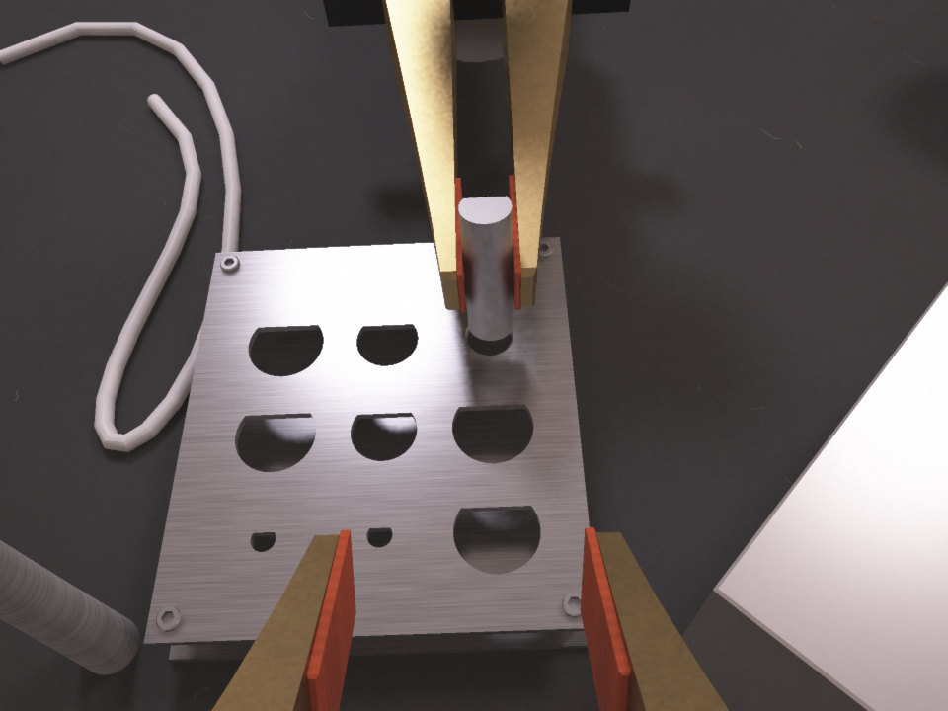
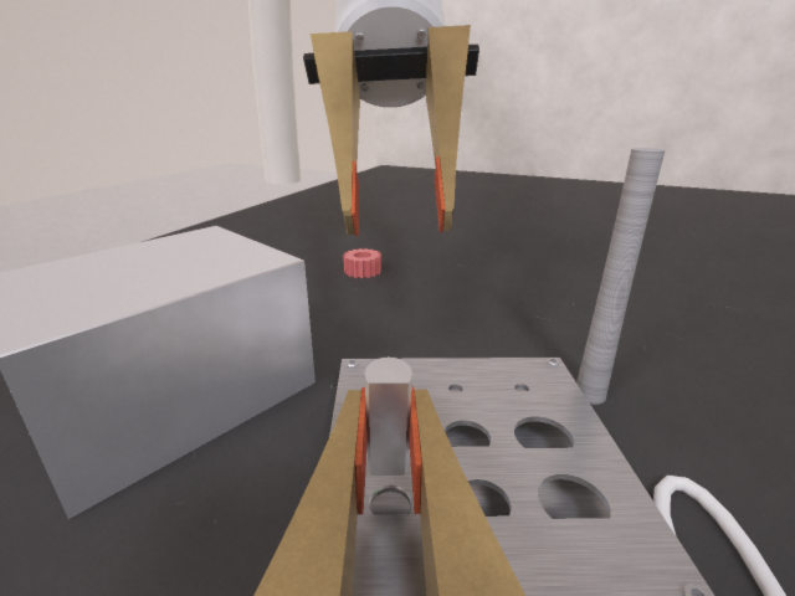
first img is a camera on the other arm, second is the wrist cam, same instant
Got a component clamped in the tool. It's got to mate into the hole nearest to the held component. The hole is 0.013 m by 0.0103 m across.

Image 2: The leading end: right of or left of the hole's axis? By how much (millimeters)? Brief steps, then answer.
Leading end at (387, 465), hole at (390, 502)
Gap along the axis ≈ 12.1 mm
Pushed straight in, it lands at (387, 492)
Its miss has a component of 2.6 px left
Scale that way ≈ 3.05 px/mm
Offset = 2.6 / 3.05 = 0.9 mm
Answer: left, 0.9 mm
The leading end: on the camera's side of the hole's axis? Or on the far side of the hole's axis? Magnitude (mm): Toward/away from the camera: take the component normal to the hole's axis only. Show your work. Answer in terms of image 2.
Image 2: leading end at (387, 465), hole at (390, 502)
Image 1: leading end at (491, 323), hole at (489, 335)
Let g be the gap along the axis, d the offset away from image 2's camera, and s the offset to the right in image 2
s ≈ -0.9 mm
In image 2 it looks 11.0 mm out along the axis: 0.64 g + 0.77 d = 11.0
In image 1 it looks 3.2 mm out along the axis: 0.56 g - 0.83 d + 0.01 s = 3.2
Solving: g = 12.1 mm, d = 4.3 mm
Answer: far side, 4.3 mm
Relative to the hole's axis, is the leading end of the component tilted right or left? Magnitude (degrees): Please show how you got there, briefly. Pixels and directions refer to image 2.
Leading end at (387, 465)
30 mm back along its center line: (388, 400)
If it were straight, that would be at (387, 388)
The difference has a component of 0.9 px right
At about 3.49 px/mm, that's 0.9 / 3.49 = 0.3 mm
Its upper end leans asin(0.3 / 30) = 1° that way, so its leading end points left
Answer: left, 1 degree
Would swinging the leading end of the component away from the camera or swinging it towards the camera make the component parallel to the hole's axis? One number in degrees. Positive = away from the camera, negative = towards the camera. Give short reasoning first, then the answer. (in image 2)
Leading end at (387, 465)
30 mm back along its center line: (388, 400)
If it were straight, that would be at (387, 388)
The difference has a component of 10.3 px towards the camera
At about 2.19 px/mm, that's 10.3 / 2.19 = 4.7 mm
Its upper end leans asin(4.7 / 30) = 9° that way, so its leading end points away from the camera
Answer: -9
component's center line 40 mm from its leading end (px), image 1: (485, 208)
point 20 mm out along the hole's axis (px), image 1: (487, 294)
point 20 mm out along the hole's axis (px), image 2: (390, 456)
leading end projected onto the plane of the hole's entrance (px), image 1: (492, 347)
